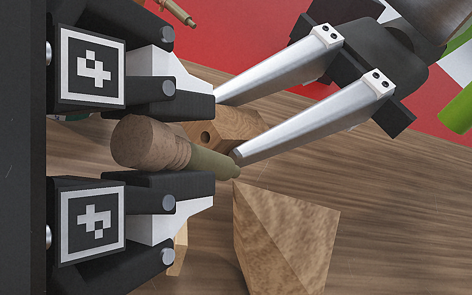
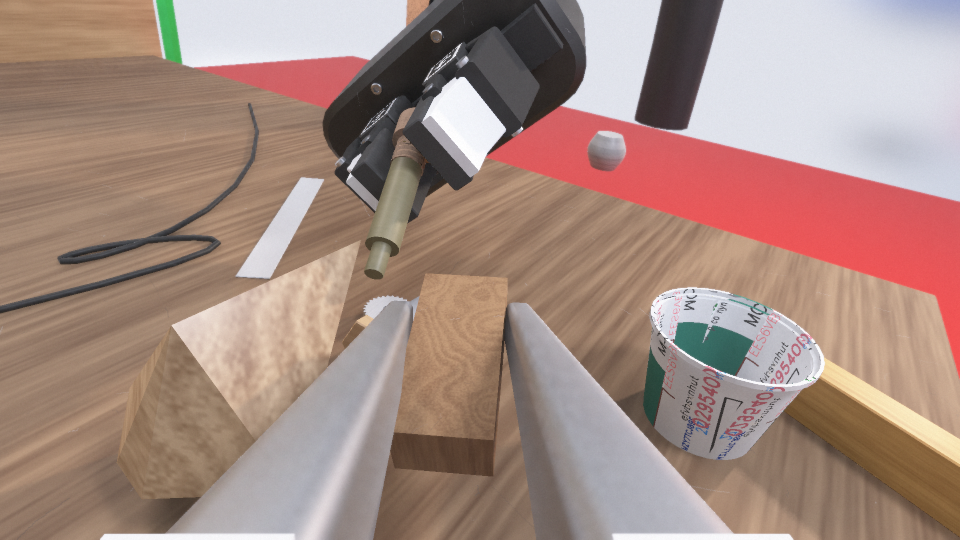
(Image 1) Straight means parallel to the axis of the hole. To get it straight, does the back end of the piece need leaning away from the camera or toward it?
Away from the camera
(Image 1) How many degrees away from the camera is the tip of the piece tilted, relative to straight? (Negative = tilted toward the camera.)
9.6°
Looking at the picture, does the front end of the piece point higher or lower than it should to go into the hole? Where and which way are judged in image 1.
lower
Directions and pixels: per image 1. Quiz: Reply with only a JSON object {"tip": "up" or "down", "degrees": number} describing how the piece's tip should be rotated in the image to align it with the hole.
{"tip": "up", "degrees": 11.5}
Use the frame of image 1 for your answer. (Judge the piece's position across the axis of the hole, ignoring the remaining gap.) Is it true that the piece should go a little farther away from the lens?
Yes
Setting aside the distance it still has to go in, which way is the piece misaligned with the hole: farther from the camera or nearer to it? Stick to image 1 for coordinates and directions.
Nearer
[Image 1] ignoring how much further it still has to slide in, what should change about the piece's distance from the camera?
make it farther
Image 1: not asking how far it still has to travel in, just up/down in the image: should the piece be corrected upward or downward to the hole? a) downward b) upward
b
